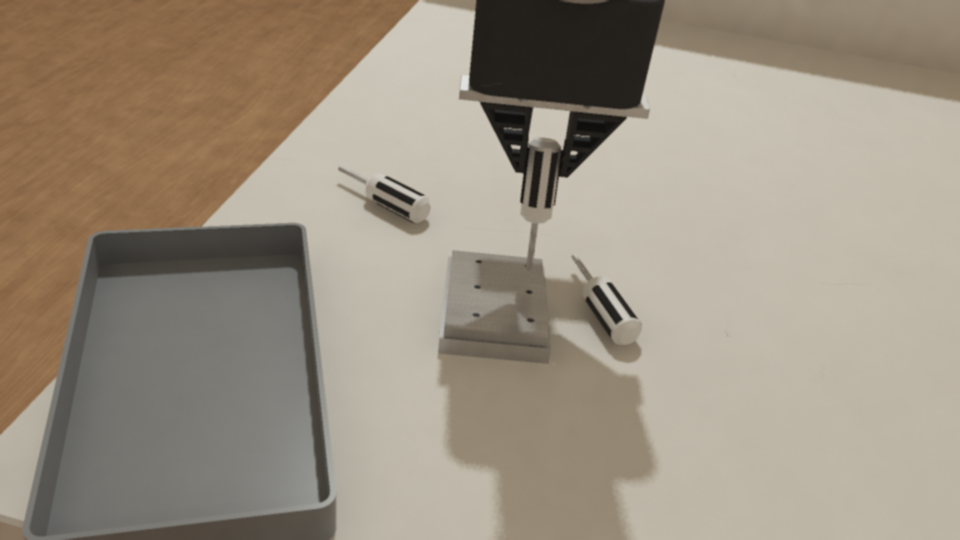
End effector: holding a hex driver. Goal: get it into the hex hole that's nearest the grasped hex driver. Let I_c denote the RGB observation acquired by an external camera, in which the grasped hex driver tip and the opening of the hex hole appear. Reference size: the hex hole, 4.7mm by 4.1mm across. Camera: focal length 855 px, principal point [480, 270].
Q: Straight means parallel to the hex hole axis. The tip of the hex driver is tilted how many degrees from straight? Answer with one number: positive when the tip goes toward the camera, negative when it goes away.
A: +11°
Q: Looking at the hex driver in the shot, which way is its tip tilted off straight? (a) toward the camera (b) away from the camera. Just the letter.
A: a
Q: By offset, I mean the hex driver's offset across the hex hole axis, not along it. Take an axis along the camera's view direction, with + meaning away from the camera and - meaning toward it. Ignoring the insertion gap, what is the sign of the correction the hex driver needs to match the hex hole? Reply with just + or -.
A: -
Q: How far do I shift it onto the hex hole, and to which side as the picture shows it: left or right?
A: 2.1 mm to the right
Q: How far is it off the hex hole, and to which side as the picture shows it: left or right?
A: 2.1 mm to the left
